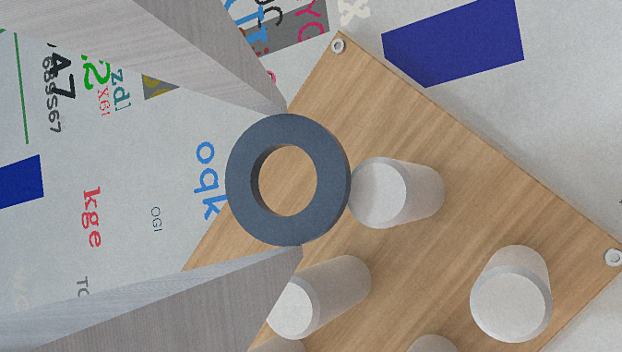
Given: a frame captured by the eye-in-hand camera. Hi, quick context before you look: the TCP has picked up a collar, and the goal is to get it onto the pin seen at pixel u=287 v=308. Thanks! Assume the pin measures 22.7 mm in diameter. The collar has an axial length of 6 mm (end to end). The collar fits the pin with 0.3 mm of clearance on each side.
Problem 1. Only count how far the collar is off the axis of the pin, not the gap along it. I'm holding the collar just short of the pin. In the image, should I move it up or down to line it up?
down

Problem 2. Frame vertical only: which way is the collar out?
Toward the top

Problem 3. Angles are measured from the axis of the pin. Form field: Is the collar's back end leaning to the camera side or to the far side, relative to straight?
The back end leans 4.9° to the camera side.

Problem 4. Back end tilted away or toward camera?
toward

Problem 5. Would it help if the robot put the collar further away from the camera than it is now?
Yes
